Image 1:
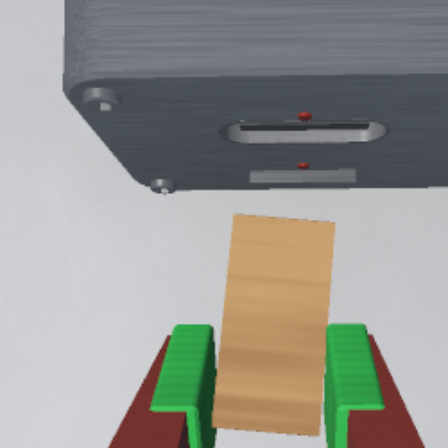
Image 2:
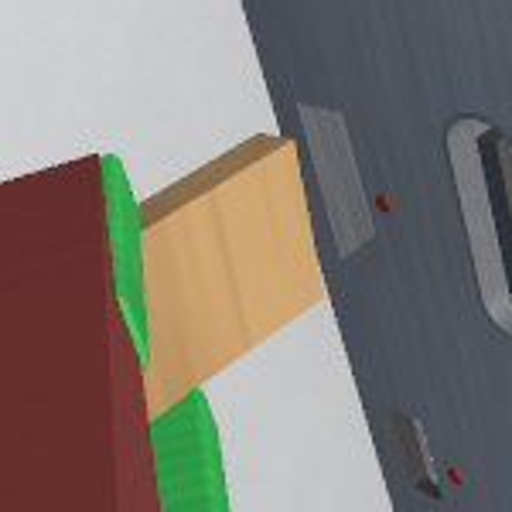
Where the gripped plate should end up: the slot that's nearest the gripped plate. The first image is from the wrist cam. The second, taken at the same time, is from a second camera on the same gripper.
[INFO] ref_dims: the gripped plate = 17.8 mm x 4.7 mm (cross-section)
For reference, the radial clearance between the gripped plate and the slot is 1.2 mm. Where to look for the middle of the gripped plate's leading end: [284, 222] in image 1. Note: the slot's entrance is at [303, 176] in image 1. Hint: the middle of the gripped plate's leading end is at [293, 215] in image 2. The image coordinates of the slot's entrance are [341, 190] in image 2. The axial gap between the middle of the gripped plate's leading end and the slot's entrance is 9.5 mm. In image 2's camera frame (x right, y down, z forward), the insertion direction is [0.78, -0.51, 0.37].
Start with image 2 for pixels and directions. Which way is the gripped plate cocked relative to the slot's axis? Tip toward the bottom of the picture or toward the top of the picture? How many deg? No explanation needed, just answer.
1.2 deg down
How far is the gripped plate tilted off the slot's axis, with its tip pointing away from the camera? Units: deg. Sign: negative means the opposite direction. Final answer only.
7.5
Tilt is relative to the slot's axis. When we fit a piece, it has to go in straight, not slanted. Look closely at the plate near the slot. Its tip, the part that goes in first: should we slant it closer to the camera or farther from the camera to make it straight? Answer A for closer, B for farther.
A
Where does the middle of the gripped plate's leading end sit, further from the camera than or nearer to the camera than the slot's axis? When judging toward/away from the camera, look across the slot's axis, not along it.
Nearer
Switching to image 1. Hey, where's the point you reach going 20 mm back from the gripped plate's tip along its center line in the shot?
[274, 333]
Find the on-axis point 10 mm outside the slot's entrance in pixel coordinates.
[303, 229]
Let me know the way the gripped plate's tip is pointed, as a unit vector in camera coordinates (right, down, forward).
[0.08, -0.98, 0.18]
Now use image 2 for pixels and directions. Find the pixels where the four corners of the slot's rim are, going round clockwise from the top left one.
[296, 103], [342, 112], [386, 275], [341, 259]
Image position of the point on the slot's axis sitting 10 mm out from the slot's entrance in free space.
[273, 237]
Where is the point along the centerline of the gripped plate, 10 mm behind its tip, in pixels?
[223, 260]
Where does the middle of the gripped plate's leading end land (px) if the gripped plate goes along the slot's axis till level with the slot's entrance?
[359, 169]
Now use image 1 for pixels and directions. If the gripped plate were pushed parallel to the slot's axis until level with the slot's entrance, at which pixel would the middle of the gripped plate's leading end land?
[284, 169]
